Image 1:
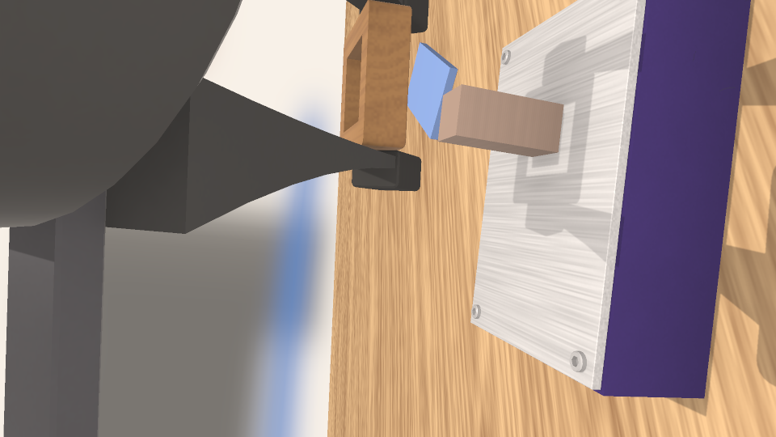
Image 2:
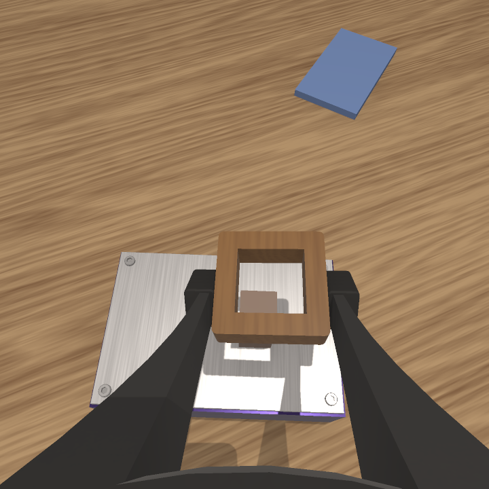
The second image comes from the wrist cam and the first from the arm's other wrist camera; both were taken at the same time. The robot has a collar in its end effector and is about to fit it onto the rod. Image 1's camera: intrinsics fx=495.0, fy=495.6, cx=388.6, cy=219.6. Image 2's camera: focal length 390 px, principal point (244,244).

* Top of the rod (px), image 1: (449,114)
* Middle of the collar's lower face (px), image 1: (390,91)
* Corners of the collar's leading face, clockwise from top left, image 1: (412,4), (405,147), (373,159), (378,47)
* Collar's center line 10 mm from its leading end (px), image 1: (356,87)
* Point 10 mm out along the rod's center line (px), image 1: (418,108)
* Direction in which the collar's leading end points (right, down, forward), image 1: [0.96, 0.04, 0.26]
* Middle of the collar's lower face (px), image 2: (270,292)
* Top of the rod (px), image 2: (258,308)
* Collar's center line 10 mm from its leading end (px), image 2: (270,281)
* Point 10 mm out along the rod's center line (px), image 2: (259,299)
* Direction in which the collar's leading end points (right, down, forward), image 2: [0.06, 0.47, 0.88]
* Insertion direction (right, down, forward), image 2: [-0.02, 0.47, 0.88]
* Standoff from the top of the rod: 19.2 mm
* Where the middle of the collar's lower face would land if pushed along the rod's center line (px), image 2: (266,309)
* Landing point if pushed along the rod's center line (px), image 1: (451,103)

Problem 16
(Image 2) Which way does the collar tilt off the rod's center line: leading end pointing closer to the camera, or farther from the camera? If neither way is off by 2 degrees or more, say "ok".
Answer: ok

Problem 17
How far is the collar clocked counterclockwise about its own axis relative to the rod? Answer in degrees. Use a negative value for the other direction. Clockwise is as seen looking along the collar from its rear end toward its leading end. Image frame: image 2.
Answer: 0

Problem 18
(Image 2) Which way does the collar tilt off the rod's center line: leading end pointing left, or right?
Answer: Right

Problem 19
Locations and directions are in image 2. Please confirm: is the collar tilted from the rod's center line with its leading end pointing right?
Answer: Yes
